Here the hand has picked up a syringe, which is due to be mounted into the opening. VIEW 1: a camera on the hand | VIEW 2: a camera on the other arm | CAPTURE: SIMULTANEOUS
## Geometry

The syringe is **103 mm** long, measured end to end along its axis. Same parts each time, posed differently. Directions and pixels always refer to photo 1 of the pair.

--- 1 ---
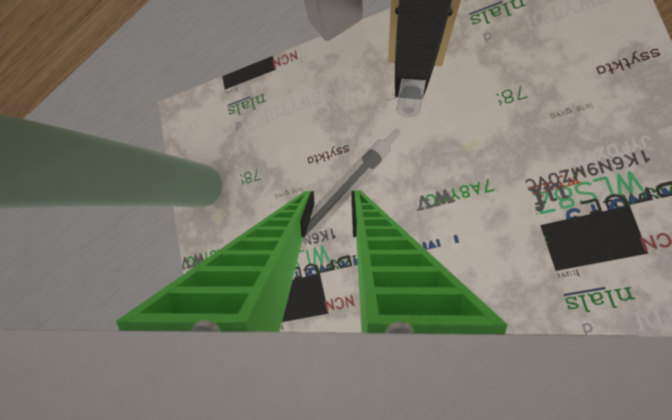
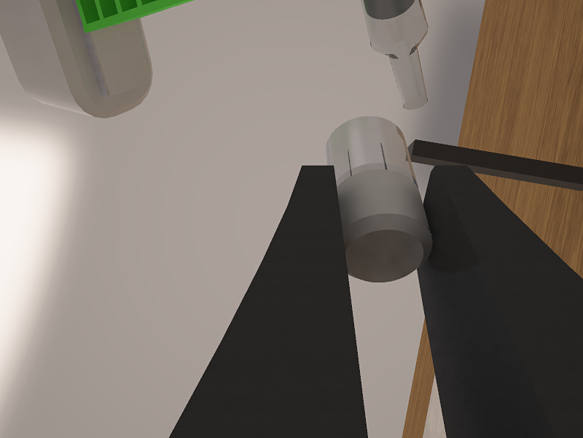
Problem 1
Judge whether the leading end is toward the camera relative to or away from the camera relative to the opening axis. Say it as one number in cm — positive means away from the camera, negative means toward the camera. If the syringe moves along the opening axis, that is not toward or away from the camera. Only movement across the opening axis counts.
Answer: 0.9
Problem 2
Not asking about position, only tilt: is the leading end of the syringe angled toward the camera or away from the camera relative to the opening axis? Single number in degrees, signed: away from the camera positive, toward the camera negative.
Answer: 9
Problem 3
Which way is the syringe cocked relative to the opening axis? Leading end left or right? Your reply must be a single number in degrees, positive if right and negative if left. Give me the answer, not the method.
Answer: 28

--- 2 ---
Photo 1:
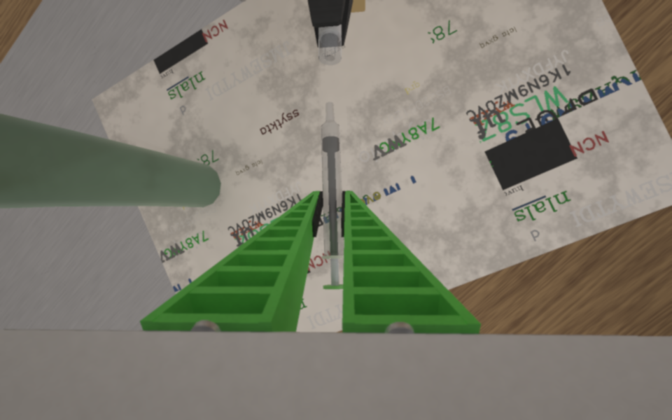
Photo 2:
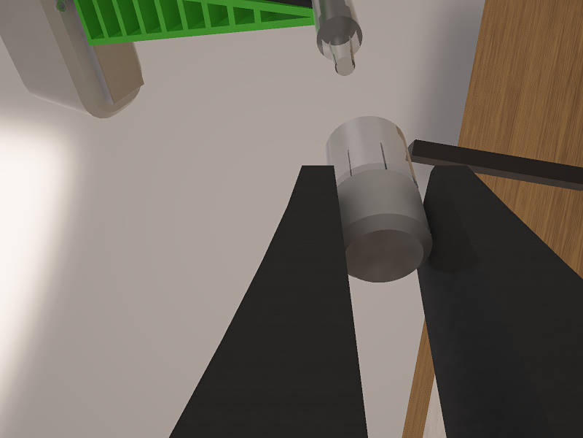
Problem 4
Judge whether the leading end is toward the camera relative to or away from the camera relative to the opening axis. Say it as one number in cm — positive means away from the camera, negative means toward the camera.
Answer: -0.1
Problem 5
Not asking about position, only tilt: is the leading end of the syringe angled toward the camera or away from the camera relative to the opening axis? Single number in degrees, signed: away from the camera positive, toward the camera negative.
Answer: 1
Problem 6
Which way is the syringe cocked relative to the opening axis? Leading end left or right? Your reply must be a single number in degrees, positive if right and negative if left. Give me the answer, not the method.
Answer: -2

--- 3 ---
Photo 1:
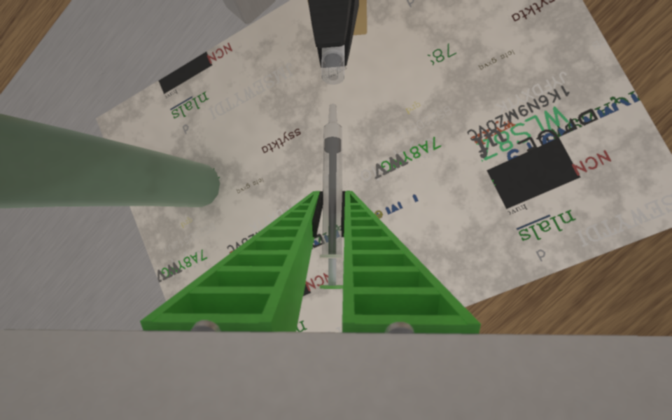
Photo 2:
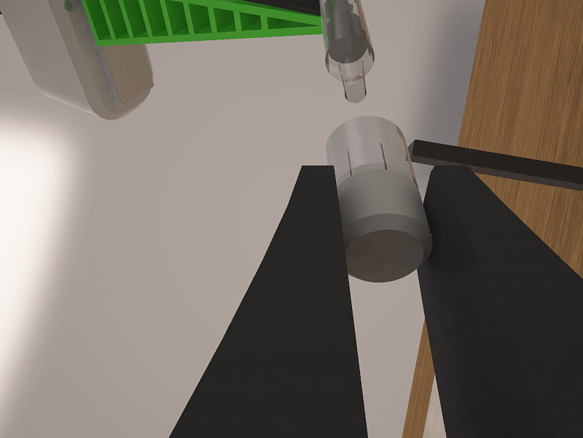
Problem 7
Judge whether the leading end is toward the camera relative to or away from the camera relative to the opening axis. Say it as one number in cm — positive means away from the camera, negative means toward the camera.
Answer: 0.0
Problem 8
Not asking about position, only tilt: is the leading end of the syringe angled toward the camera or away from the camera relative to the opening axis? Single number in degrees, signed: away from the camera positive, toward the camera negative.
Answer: 0
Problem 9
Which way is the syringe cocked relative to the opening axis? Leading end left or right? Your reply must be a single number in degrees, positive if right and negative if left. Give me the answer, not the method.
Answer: 0

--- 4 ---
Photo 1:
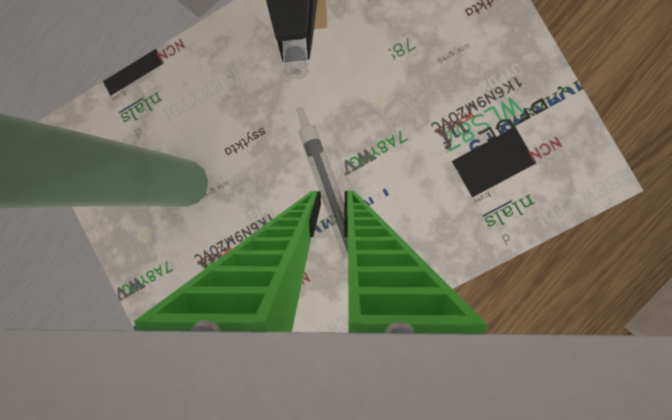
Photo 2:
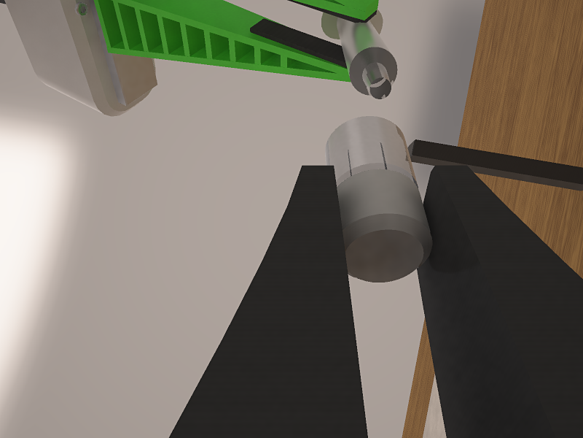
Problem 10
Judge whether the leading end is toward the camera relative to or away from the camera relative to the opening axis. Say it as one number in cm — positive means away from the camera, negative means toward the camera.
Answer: 0.5
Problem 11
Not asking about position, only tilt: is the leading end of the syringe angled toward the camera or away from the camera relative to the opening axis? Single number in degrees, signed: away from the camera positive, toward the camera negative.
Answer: 0
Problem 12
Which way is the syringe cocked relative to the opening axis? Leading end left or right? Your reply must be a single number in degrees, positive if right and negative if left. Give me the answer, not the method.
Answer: -15

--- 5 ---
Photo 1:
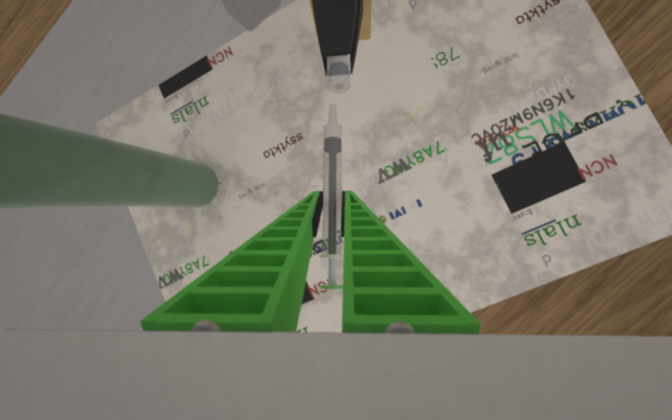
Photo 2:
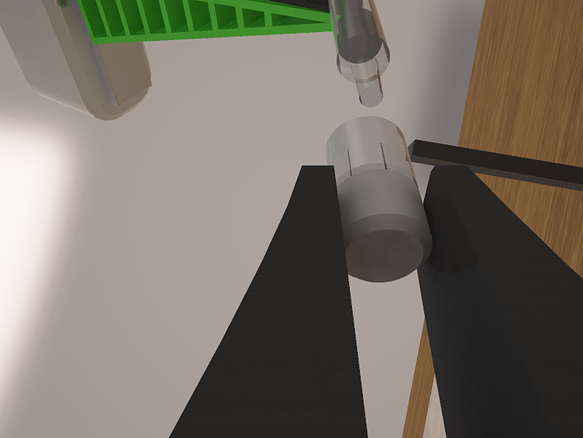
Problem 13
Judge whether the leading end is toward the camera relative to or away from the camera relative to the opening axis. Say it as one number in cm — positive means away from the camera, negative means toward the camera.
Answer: 0.2
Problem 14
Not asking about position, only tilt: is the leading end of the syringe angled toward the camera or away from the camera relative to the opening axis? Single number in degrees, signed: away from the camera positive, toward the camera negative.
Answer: 0
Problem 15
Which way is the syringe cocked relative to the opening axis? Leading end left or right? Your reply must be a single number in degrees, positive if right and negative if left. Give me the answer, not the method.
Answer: 0
